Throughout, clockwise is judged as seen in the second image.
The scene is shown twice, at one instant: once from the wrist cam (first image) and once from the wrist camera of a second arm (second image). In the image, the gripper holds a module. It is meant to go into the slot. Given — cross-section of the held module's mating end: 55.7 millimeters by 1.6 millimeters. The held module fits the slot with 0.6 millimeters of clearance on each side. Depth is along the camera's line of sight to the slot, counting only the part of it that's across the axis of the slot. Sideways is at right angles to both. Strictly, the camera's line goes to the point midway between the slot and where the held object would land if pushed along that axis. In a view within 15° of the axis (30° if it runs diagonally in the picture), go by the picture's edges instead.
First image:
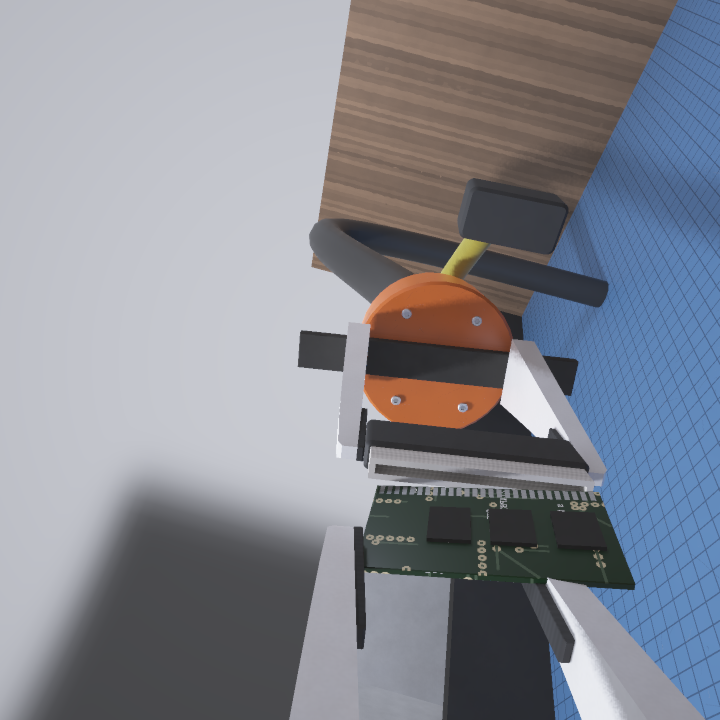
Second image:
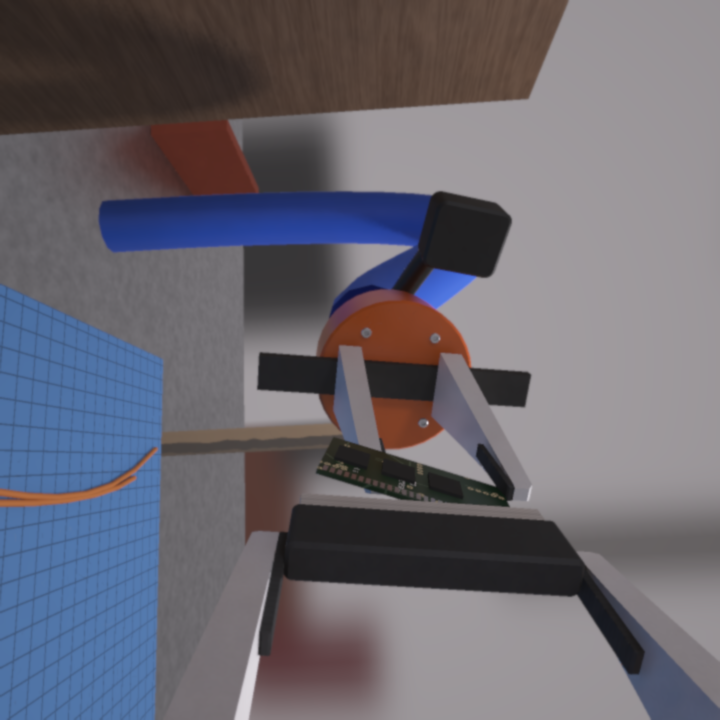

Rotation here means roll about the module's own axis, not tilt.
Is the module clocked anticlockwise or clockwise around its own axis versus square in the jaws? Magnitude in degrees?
11° clockwise

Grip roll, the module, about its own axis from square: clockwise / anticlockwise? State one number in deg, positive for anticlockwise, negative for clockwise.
-11
